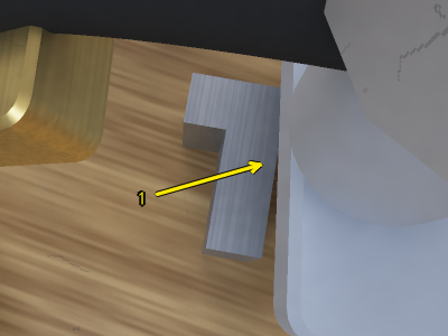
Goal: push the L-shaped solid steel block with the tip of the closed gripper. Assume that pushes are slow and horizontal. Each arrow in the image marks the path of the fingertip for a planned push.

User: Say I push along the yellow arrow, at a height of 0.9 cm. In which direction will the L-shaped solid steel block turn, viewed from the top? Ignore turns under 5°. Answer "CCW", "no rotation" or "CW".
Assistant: CCW
